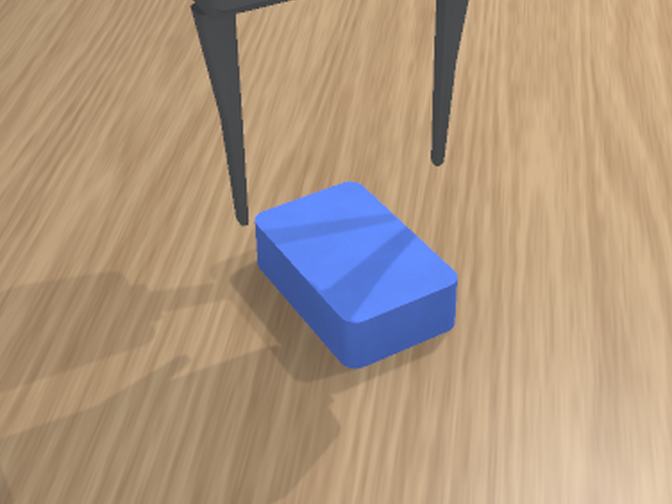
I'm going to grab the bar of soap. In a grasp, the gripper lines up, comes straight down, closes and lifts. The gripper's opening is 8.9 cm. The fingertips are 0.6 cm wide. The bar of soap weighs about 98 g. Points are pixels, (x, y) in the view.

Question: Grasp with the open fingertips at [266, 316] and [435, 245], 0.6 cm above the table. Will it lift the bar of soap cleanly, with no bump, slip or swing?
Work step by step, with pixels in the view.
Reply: Way in: clear.
The fingers overlap it by 1.9 cm from their tips.
Width at the pads: 5.5 cm
Once gripped, the pads press on it head-on.
Weight: about 98 g
Center of mass: [352, 269], 0.1 cm horizontally from the middle of where it's gripped
The pads can hold that.
Answer: Yes.
